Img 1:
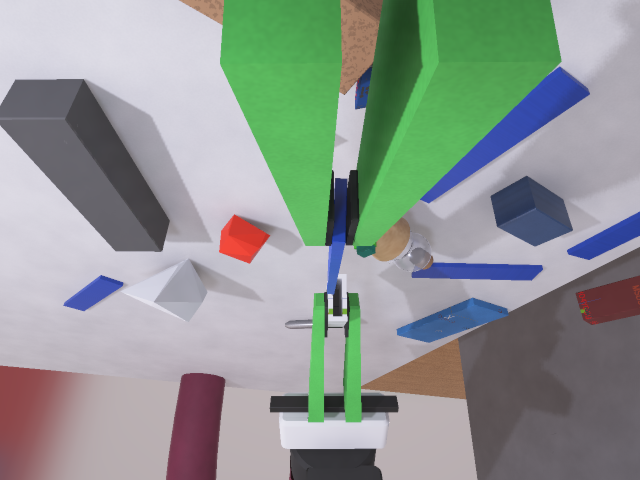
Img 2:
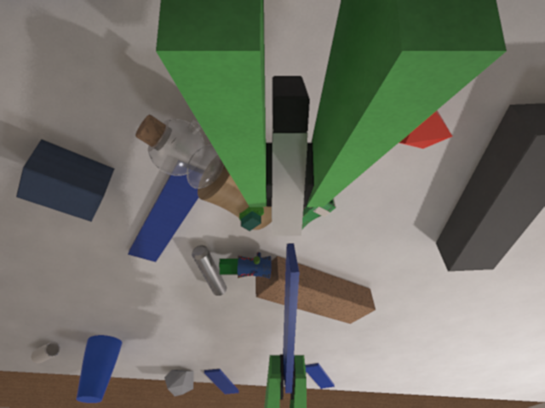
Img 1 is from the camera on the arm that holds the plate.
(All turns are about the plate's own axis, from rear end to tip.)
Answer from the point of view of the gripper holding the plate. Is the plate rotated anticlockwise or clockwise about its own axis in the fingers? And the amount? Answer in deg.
3.0° clockwise
